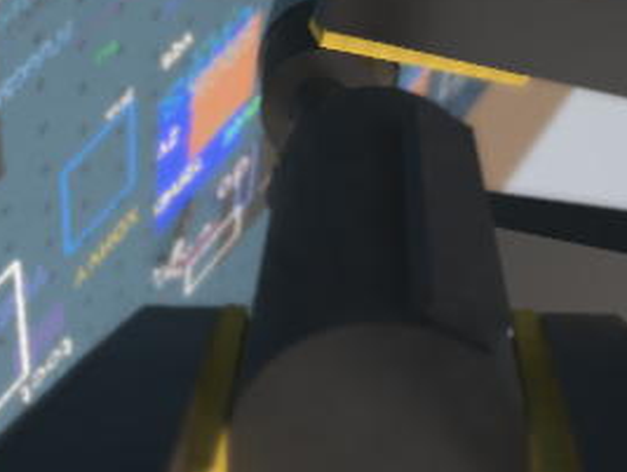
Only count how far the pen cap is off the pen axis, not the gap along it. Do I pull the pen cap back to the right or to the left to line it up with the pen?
left

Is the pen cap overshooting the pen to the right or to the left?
right

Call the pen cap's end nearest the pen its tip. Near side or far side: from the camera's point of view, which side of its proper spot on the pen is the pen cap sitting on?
Far side

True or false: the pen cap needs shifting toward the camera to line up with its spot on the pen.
True

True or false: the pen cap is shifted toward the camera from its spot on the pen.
False

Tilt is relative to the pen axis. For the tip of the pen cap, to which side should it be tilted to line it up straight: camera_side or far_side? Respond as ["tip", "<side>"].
["tip", "camera_side"]

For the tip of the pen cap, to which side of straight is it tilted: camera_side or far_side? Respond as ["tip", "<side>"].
["tip", "far_side"]

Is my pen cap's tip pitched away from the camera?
Yes.
